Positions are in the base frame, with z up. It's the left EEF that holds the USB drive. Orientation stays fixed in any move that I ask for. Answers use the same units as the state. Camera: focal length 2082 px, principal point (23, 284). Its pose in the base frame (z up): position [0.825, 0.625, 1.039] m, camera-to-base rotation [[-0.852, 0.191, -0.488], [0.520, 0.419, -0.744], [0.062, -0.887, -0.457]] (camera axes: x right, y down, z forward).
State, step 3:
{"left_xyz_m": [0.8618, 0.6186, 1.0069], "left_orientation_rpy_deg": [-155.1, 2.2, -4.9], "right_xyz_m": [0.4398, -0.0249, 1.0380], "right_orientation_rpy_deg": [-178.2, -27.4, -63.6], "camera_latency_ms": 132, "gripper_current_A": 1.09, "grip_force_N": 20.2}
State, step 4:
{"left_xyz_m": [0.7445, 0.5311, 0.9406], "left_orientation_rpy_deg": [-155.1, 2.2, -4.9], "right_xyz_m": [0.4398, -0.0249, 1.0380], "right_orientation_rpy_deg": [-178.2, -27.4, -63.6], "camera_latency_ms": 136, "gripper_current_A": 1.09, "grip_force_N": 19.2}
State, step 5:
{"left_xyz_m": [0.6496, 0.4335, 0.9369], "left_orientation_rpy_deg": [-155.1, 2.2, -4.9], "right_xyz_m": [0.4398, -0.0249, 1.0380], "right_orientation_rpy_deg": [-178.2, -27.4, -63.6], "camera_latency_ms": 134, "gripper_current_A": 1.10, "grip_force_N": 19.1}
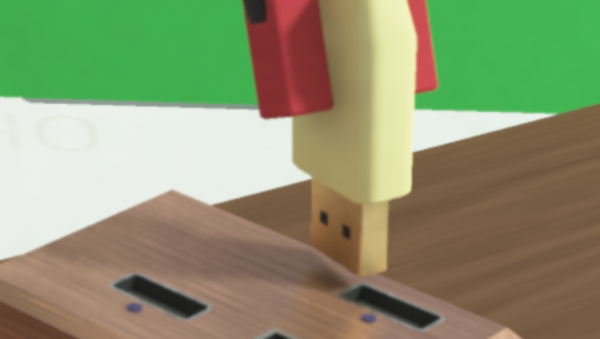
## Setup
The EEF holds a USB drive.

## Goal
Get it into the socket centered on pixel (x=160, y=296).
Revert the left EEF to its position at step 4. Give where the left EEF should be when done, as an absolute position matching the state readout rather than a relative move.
[0.7445, 0.5311, 0.9406]
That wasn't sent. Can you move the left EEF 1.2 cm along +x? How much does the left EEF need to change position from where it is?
[0.0120, 0.0000, 0.0000]
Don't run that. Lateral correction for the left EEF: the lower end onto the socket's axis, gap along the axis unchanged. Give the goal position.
[0.6769, 0.4281, 0.9369]
